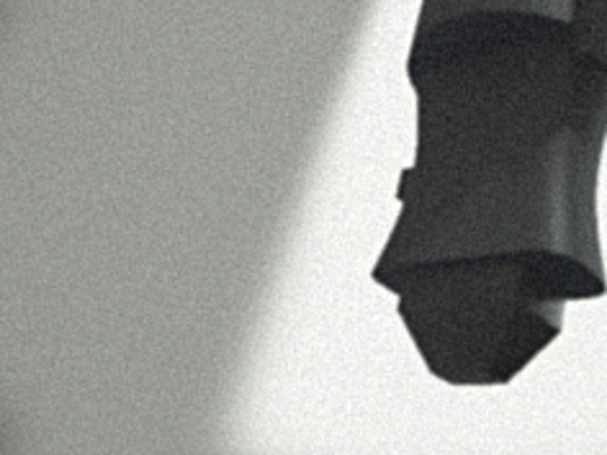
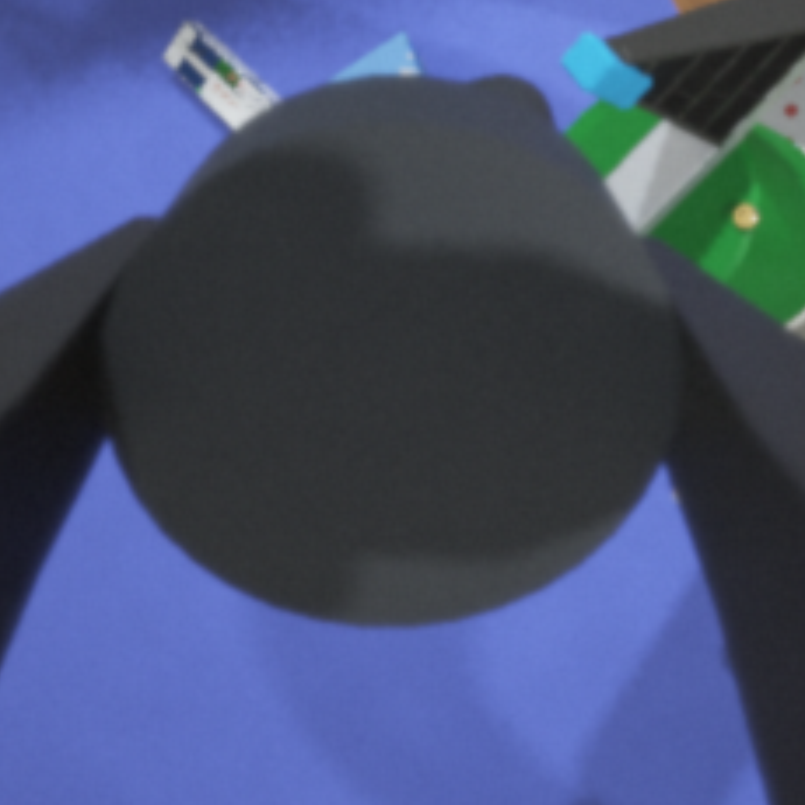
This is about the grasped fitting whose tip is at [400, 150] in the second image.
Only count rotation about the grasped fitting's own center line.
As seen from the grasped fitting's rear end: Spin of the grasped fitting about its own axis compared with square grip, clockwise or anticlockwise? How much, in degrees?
anticlockwise, 18°
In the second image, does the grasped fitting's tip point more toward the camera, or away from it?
away
